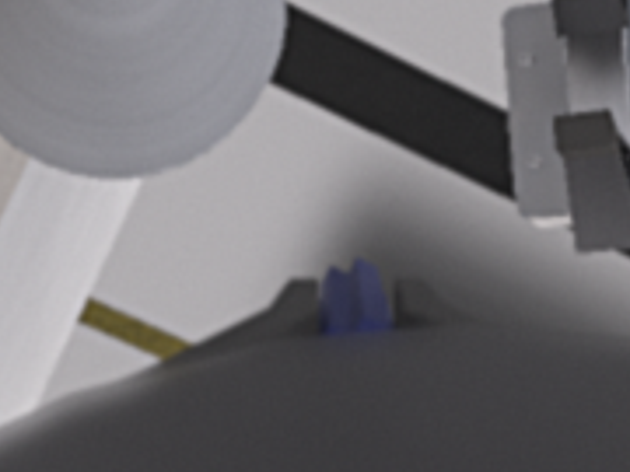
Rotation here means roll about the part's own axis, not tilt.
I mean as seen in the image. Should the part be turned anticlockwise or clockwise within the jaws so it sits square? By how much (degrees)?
27° anticlockwise
